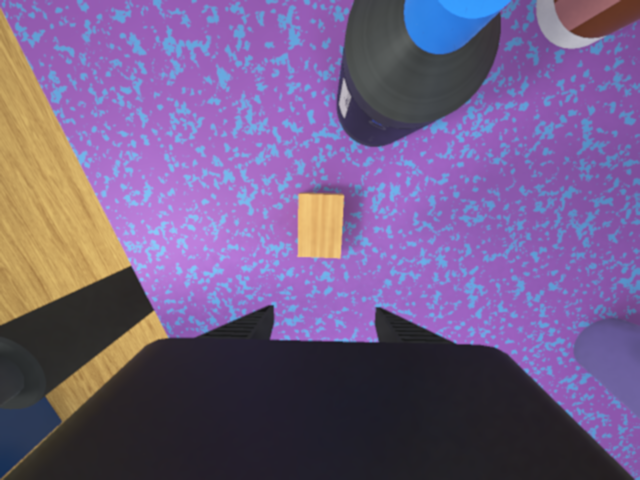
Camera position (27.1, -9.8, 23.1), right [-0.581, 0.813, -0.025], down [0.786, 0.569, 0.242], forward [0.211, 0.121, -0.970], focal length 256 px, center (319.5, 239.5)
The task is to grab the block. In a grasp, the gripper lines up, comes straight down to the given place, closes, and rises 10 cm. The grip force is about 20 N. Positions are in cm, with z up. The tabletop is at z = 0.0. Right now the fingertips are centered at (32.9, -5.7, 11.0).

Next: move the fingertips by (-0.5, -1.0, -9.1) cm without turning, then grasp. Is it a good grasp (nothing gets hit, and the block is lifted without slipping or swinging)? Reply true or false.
true
